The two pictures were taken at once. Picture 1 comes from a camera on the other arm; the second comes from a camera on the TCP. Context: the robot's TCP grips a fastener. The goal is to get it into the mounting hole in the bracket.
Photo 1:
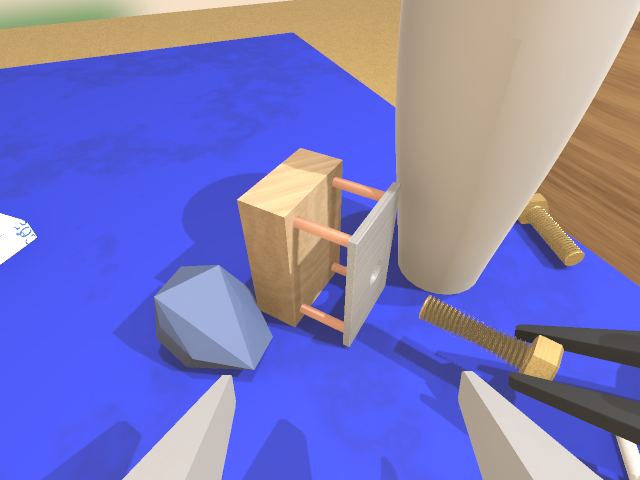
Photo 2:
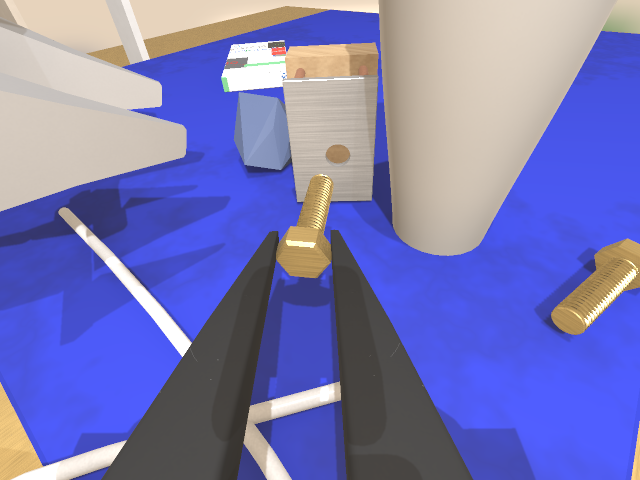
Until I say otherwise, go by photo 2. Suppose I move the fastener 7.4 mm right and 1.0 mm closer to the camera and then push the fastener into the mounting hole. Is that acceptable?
No. Swing the fastener's tail end 6° right, pivoting on its tip. Then make that move, and guide it straight in.

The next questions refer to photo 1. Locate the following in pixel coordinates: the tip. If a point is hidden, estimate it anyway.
(424, 306)

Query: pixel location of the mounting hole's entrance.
(375, 272)

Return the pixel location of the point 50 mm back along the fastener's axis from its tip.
(545, 367)

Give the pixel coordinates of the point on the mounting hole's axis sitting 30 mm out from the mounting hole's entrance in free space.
(437, 296)

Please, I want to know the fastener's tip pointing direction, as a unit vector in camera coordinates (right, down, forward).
[-0.81, -0.39, 0.44]

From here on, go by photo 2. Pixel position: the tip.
(321, 184)

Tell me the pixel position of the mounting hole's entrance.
(337, 155)

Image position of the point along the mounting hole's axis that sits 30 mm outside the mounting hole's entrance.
(337, 186)

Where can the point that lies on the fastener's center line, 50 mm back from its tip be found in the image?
(302, 257)

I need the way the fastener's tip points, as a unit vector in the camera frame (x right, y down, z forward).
[0.14, -0.66, 0.73]

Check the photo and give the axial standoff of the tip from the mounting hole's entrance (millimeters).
26.7 mm

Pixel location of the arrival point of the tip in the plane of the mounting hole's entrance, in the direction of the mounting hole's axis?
(324, 156)

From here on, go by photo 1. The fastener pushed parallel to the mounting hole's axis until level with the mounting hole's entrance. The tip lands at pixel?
(369, 283)

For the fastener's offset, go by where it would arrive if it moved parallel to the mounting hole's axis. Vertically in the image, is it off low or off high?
Low

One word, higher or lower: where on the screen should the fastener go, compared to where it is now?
higher

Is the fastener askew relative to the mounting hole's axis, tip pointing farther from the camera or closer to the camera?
farther

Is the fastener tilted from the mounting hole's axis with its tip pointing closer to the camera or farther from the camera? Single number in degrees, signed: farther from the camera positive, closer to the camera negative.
4
